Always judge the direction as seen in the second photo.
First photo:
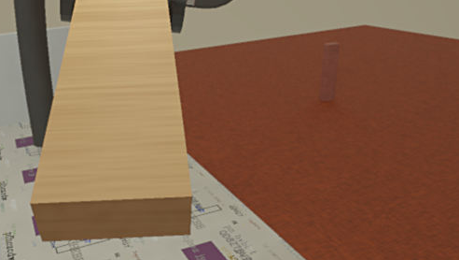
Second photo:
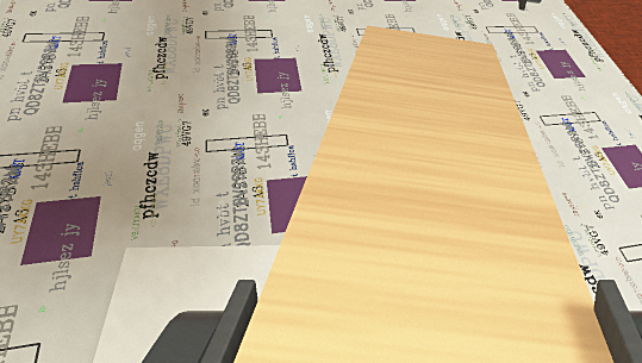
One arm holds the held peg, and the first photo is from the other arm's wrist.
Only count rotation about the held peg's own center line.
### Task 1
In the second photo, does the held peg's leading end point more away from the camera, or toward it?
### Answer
away
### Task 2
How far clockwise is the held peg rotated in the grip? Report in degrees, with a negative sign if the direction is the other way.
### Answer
9
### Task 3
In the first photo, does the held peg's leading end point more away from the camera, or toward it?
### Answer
toward
